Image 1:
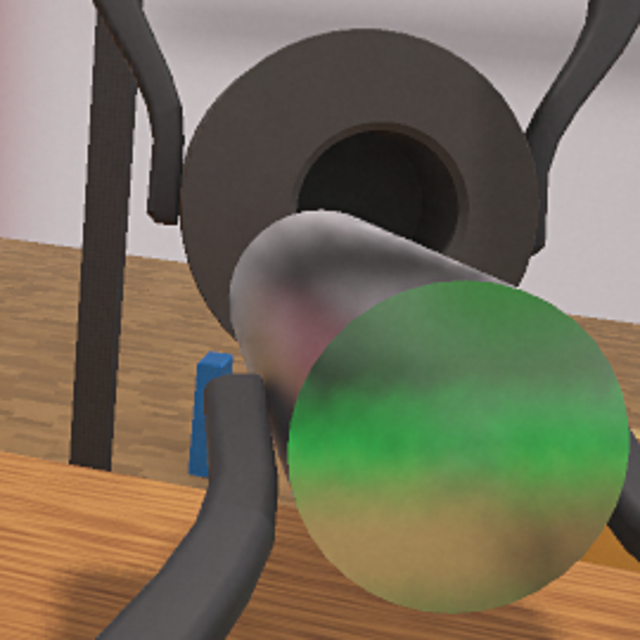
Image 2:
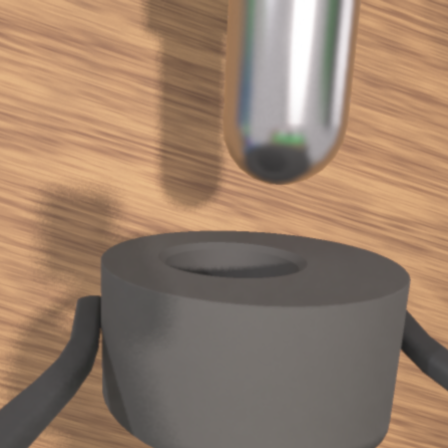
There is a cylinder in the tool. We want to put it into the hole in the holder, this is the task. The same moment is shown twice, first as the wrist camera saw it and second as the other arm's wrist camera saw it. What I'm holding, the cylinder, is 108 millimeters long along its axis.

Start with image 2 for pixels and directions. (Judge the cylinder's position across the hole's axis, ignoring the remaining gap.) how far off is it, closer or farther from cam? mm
farther, 17.8 mm
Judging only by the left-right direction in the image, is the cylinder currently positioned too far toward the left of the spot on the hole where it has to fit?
No
